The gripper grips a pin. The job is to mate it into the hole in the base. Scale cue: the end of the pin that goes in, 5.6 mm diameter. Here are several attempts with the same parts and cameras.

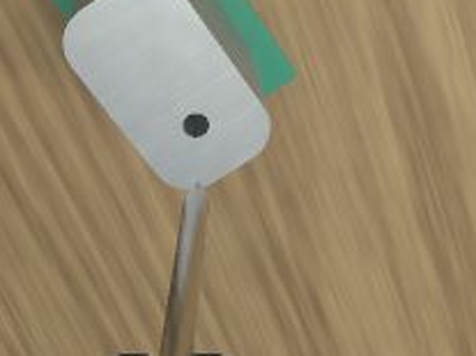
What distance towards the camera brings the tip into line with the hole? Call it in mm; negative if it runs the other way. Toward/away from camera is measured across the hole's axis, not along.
3.5
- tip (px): [199, 184]
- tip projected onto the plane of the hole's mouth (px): [196, 138]

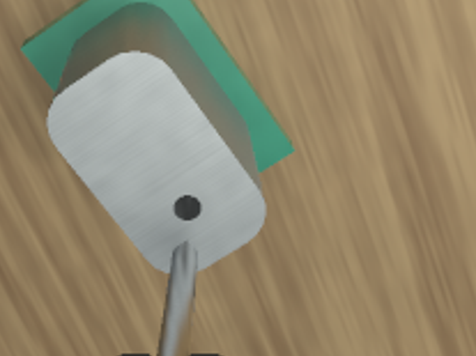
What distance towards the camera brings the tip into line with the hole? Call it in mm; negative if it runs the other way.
5.5
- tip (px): [186, 242]
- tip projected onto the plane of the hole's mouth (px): [186, 229]

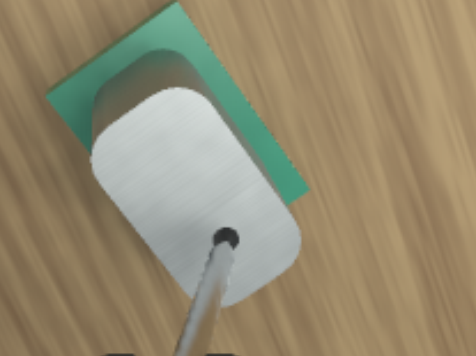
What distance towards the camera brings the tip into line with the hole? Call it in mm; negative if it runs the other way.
-3.8
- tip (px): [226, 242]
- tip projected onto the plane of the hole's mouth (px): [220, 225]

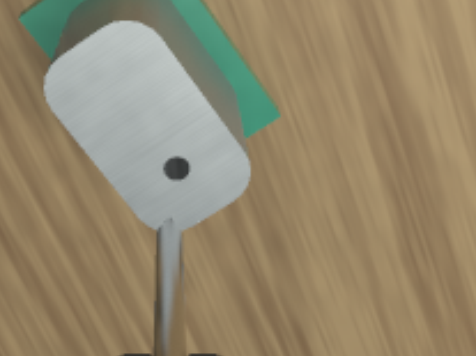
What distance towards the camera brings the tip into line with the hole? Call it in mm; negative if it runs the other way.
2.5
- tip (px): [169, 218]
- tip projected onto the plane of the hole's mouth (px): [169, 178]

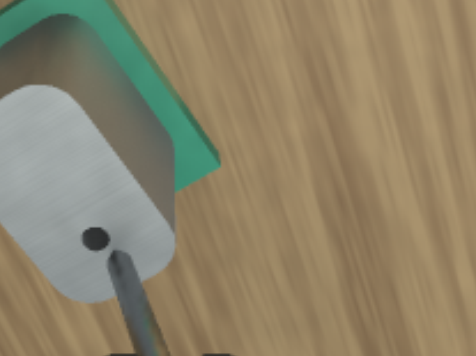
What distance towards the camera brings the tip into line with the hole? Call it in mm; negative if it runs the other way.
1.5
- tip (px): [115, 250]
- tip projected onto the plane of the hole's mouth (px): [115, 246]

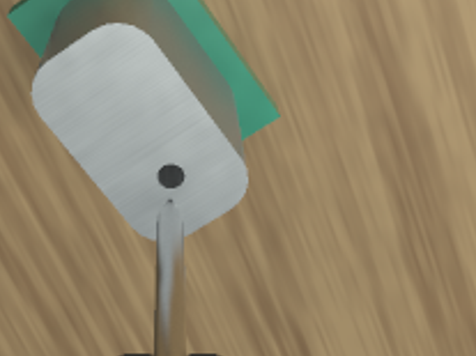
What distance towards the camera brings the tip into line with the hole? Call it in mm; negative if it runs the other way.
0.0
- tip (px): [170, 200]
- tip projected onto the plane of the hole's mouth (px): [170, 176]

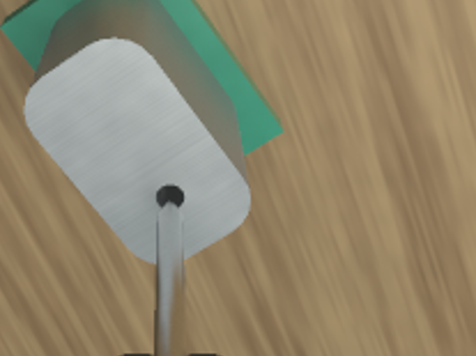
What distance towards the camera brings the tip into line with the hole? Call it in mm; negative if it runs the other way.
0.0
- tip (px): [170, 200]
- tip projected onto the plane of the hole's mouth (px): [170, 197]

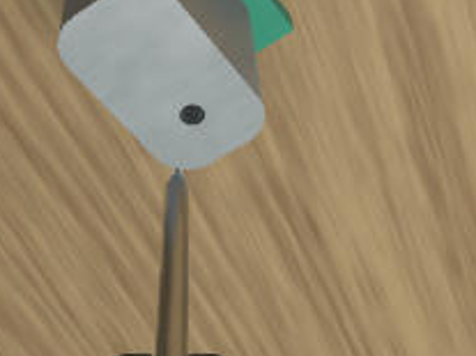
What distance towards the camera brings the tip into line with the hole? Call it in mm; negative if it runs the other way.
-7.3
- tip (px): [177, 168]
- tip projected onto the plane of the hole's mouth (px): [175, 91]
